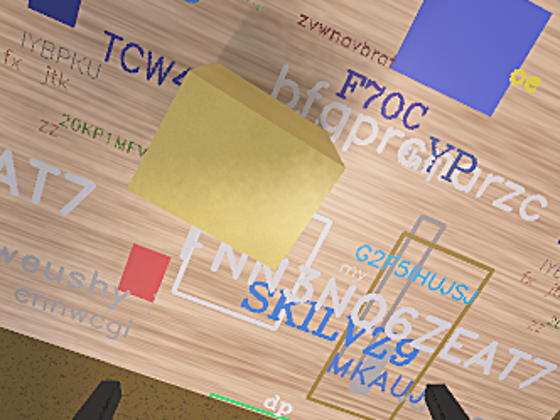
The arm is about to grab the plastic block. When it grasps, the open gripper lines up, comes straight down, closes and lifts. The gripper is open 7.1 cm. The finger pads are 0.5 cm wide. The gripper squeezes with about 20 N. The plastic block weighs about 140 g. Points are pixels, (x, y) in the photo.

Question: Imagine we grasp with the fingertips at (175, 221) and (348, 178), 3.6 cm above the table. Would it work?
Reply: No
